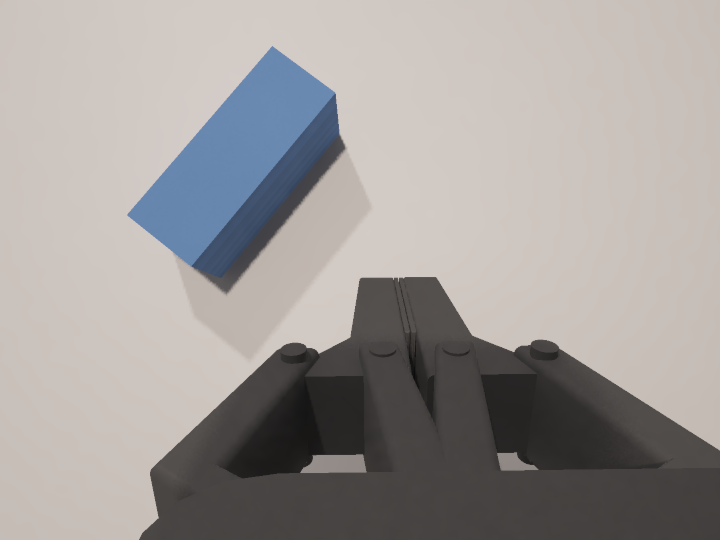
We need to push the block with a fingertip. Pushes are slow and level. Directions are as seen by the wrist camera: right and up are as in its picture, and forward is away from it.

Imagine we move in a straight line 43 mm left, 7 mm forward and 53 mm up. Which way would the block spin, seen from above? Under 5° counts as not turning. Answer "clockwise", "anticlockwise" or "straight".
anticlockwise

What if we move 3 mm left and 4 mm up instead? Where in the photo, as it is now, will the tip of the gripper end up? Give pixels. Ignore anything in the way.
[385, 289]

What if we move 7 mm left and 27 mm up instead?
[369, 202]
